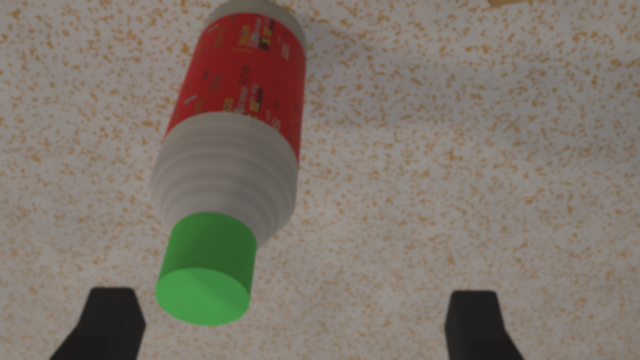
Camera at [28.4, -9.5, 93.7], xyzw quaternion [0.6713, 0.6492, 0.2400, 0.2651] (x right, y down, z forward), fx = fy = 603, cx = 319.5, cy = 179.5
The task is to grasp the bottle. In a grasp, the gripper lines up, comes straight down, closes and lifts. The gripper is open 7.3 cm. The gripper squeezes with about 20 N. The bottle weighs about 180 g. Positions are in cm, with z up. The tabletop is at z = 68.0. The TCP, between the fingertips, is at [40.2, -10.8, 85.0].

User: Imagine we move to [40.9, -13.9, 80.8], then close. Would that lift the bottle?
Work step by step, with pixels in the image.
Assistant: Open fingertips: [80, 204] and [321, 206]
Their height above the table: 12.8 cm
Way in: clear.
The fingers overlap it by 2.0 cm from their tips.
They meet a corner or a slope.
That's too steep for friction to hold.
Answer: No.

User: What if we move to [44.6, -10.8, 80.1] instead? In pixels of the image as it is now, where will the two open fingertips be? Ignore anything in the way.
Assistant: [205, 265] and [415, 267]

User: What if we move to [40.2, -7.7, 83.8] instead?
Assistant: [277, 266] and [569, 268]

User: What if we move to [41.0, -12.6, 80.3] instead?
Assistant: [126, 194] and [363, 195]
